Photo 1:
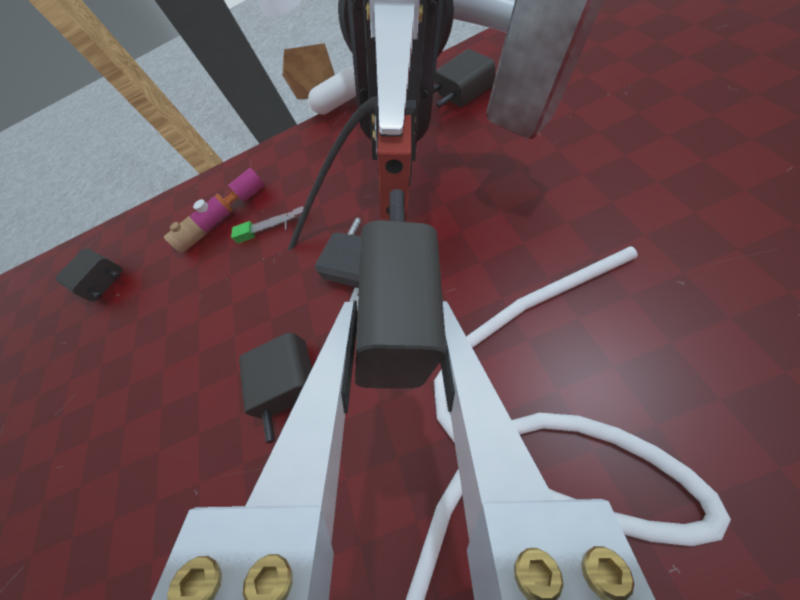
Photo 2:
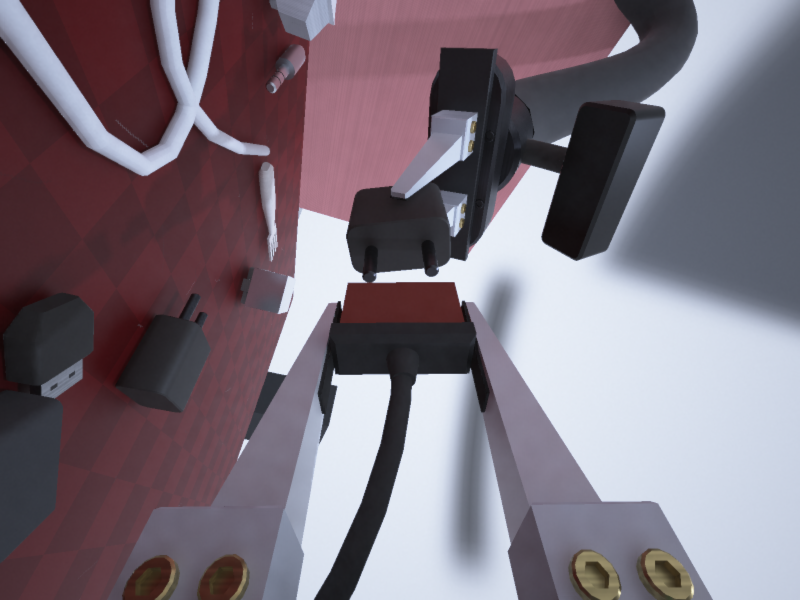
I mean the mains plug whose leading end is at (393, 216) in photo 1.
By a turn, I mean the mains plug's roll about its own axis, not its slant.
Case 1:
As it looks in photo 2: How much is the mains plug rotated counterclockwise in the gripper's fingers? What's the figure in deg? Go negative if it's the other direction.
6

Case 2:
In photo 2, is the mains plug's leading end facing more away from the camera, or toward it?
toward
